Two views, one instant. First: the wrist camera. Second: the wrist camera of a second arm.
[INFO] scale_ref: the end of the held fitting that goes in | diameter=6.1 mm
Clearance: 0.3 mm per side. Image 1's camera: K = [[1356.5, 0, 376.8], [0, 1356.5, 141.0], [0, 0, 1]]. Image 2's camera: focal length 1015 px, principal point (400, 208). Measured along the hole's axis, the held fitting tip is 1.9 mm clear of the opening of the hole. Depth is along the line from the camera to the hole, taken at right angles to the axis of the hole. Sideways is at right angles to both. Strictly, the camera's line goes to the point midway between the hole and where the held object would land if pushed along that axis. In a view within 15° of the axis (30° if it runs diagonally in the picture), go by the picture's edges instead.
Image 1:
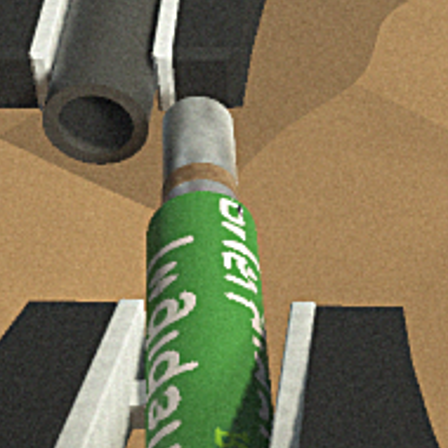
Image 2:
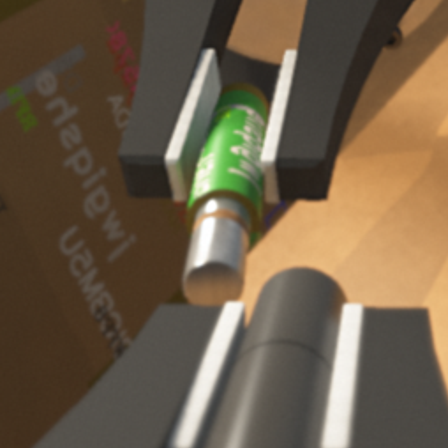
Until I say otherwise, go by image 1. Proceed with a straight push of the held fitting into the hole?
Not yet. Tilt the held fitting's tail end 5 deg left and 7 deg farther from the camera, pivoting on its leading end. Shift the held fitting 9 mm left and 3 mm farther from the camera. Then slide it straight in.
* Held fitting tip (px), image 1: (197, 124)
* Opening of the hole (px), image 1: (95, 125)
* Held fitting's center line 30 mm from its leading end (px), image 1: (207, 370)
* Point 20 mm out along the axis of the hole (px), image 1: (61, 292)
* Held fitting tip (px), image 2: (213, 286)
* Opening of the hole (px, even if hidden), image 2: (302, 309)
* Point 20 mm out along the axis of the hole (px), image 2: (319, 238)
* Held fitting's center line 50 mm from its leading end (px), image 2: (238, 119)
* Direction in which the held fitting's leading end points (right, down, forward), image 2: [0.09, 0.41, -0.90]
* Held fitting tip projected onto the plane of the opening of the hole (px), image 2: (210, 294)
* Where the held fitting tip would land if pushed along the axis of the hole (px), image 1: (198, 111)
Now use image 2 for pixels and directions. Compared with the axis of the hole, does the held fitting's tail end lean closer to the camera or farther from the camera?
Closer
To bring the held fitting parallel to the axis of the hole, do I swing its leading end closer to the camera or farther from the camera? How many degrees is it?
Closer, 3 deg
